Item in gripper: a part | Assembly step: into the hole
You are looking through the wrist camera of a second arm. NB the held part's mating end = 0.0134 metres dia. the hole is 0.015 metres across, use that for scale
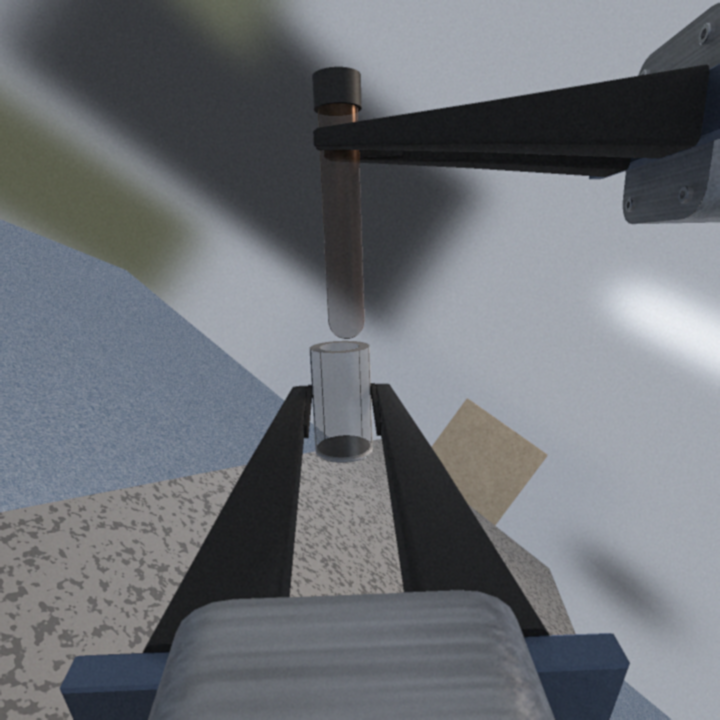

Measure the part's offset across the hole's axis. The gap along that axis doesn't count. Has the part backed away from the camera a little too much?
No
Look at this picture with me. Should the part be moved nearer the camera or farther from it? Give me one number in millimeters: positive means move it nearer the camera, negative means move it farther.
-3 mm
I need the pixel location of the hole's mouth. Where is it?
[339, 346]
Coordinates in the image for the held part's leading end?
[347, 338]
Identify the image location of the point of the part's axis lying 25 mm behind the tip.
[344, 269]
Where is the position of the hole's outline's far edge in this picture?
[339, 342]
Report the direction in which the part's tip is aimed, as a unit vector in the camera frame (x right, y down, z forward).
[0.04, 0.98, 0.22]
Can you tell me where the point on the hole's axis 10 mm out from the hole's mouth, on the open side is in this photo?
[338, 320]
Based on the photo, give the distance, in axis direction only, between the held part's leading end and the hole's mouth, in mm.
4
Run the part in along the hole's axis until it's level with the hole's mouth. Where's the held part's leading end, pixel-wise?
[347, 347]
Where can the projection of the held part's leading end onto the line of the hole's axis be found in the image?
[339, 337]
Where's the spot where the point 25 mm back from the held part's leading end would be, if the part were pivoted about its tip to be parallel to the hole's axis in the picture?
[344, 269]
